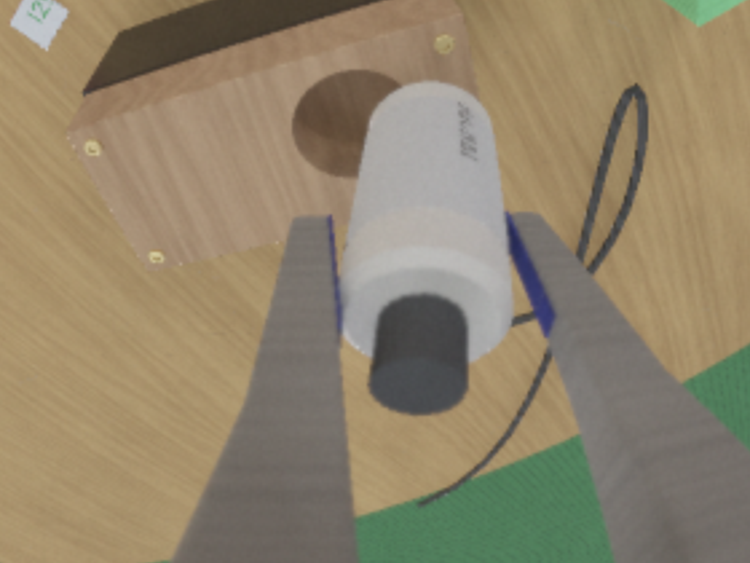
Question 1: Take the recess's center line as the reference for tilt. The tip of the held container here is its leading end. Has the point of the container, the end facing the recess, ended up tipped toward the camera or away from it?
Away from it

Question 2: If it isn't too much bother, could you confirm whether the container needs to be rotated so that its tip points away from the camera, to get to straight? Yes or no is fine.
No

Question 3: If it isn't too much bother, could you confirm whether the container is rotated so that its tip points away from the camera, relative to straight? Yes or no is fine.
Yes

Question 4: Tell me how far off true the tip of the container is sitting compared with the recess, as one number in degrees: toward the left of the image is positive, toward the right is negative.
-11°

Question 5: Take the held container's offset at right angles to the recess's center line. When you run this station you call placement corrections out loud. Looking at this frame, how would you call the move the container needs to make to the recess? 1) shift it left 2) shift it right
1

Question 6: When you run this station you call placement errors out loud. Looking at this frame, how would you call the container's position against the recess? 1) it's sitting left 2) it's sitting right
2

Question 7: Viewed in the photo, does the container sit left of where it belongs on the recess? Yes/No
No
